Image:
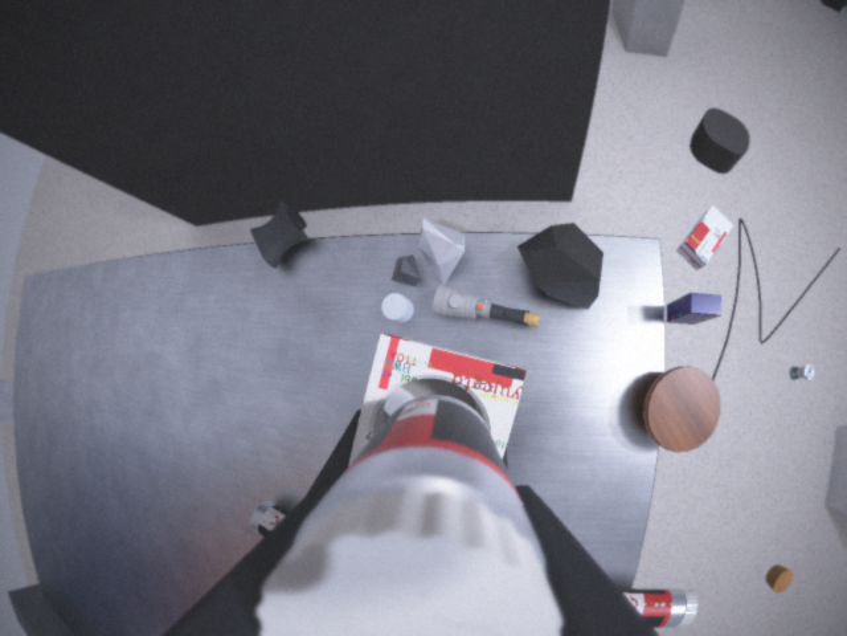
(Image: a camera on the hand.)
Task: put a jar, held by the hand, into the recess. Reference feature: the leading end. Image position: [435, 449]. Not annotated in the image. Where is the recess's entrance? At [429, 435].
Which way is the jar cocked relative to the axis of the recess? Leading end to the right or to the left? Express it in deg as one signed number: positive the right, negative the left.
2
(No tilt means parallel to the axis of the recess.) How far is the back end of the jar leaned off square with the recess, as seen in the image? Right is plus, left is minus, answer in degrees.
-2°
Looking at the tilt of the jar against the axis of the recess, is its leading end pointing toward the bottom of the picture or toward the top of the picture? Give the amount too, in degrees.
0°
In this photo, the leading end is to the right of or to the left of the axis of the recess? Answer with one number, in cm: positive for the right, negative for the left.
0.20
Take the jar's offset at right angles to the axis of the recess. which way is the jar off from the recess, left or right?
right
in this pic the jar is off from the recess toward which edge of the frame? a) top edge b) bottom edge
b
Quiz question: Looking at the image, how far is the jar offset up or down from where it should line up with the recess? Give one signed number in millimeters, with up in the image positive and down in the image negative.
-1.7 mm
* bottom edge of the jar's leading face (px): [435, 494]
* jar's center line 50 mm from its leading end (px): [426, 512]
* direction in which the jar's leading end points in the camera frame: [0.06, 0.06, 1.00]
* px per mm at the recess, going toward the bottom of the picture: 2.6
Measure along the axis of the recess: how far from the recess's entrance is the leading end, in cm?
Can't tell exactly from nearly end-on: probably 1.00 to 2.50 cm. A look from the side would settle it.
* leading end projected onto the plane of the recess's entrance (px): [435, 439]
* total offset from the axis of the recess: 0.27 cm
